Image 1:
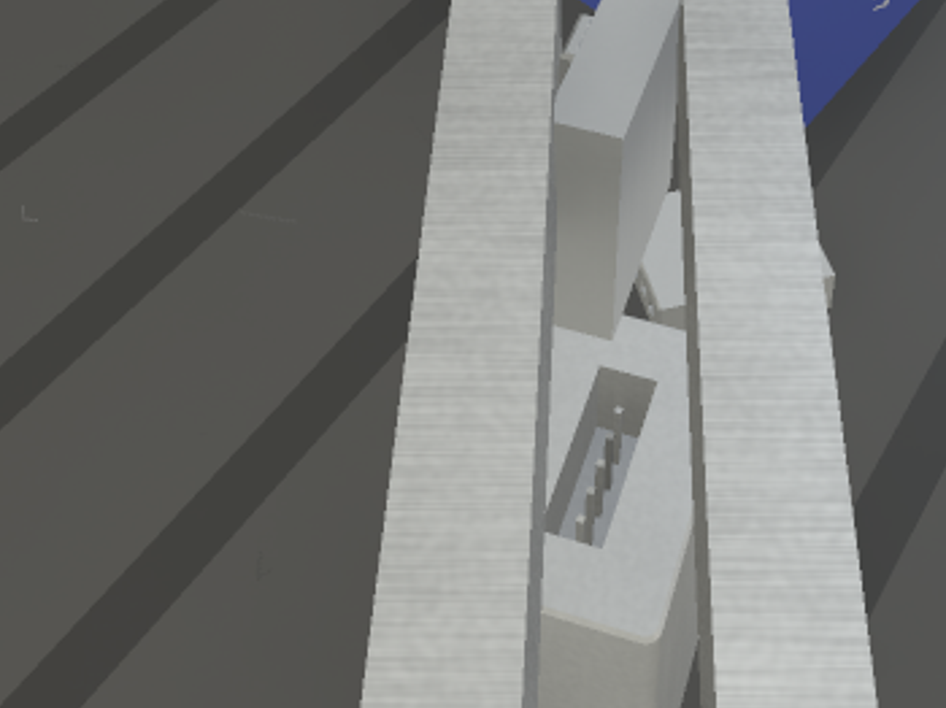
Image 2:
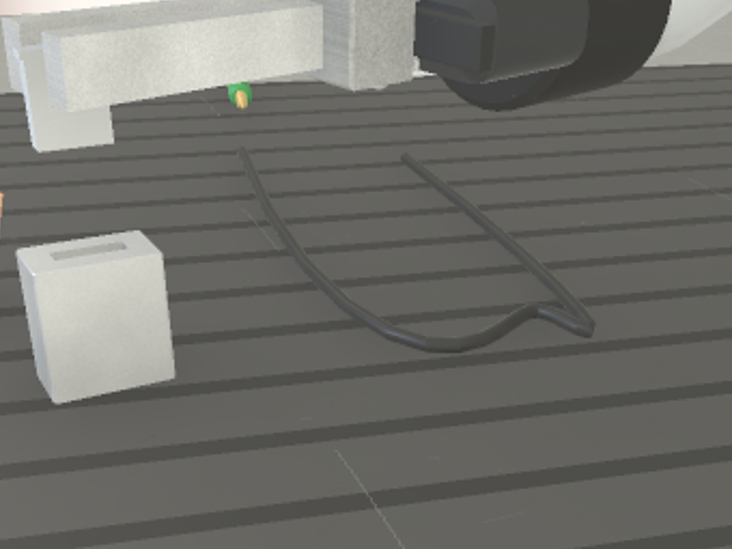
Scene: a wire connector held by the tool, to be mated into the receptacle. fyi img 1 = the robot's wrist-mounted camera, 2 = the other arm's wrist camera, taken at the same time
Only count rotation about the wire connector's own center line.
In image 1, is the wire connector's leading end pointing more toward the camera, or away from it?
away
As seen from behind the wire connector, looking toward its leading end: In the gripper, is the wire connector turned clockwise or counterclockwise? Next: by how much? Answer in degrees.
clockwise, 16 deg
